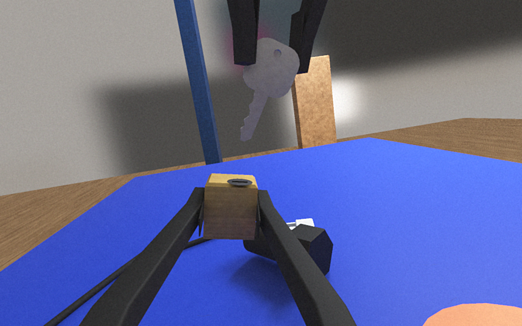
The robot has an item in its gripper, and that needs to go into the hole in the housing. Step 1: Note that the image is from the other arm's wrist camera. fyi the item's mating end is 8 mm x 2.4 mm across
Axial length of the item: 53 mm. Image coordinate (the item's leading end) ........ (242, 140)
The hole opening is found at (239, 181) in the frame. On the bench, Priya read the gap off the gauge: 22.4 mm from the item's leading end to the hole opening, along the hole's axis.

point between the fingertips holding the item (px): (272, 68)
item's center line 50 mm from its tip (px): (278, 50)
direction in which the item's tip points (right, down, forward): [-0.38, 0.90, 0.21]
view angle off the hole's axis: 75°
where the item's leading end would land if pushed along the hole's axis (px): (239, 179)
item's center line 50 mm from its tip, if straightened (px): (247, 43)
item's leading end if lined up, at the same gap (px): (242, 141)
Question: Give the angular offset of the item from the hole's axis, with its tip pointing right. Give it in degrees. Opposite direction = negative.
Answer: -18
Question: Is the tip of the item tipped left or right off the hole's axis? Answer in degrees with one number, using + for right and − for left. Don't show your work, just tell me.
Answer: -18
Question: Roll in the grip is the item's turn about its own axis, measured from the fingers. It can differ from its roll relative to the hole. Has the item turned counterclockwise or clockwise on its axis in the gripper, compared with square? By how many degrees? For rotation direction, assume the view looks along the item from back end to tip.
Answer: Unclear from this view: probably between 39° clockwise and 7° clockwise. I'd look again from closer, or from another side.
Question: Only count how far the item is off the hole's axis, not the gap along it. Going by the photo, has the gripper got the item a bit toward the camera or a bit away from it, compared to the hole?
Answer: A bit away from the camera, 4.3 mm.
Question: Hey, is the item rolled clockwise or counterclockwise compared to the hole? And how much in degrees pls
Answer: Unclear from this view: somewhere between 22° clockwise and 11° counterclockwise. A closer look or another angle would help.
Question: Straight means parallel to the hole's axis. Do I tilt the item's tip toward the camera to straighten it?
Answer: Yes.
